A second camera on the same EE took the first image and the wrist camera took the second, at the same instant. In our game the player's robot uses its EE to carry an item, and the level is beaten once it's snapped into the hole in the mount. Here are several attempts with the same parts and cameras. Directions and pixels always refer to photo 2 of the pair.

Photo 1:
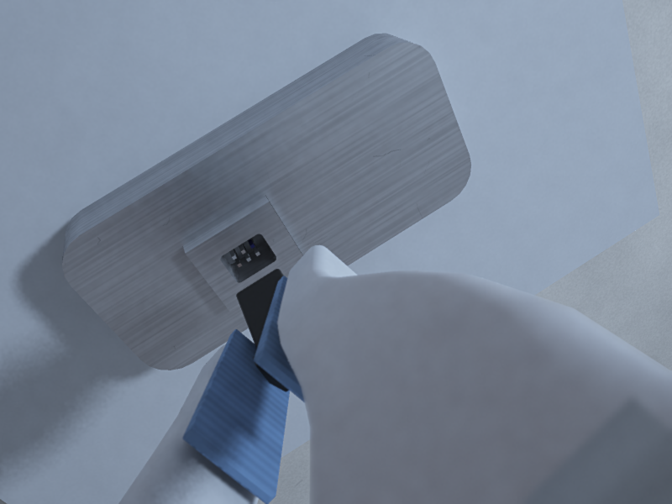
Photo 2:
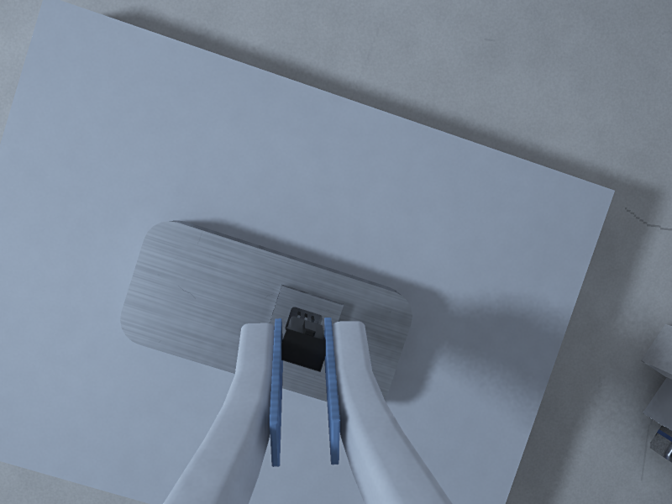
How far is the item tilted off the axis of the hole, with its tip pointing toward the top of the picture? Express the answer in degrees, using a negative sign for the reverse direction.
0
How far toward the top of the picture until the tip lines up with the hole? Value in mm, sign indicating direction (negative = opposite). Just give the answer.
0
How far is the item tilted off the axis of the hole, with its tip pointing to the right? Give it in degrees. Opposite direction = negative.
0
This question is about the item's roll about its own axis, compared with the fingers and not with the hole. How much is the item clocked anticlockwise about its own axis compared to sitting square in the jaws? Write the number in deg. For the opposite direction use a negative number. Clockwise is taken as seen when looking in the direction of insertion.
-19

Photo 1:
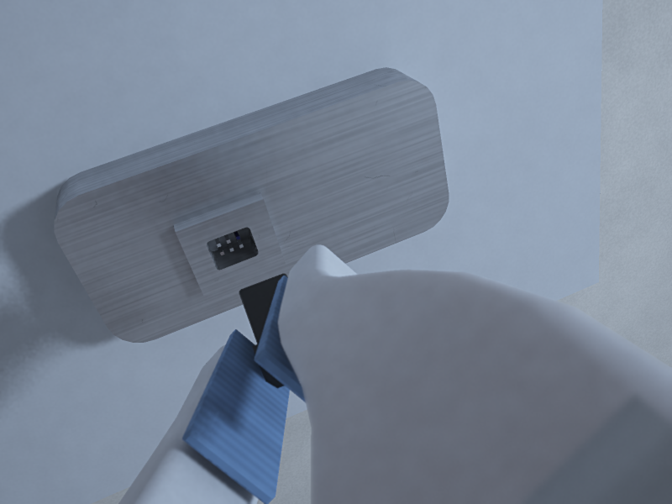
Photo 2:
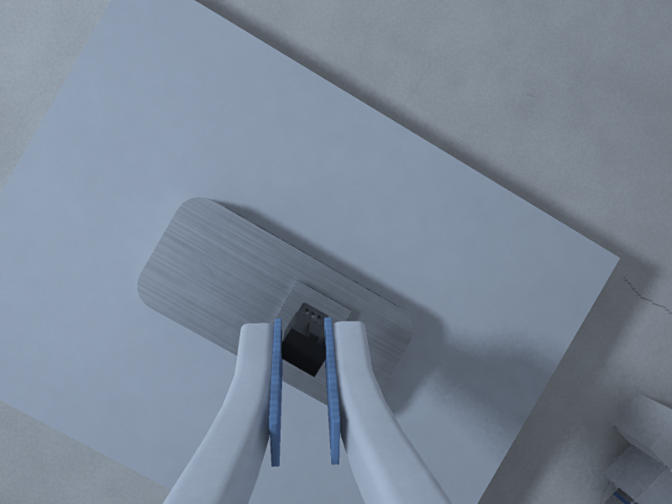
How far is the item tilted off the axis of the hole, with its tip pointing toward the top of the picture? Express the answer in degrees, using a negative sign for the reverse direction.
5
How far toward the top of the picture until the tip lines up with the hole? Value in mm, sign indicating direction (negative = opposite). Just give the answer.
-1
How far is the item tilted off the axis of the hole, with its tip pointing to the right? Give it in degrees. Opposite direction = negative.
2
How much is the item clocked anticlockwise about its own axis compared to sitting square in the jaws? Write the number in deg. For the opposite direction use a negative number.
-32
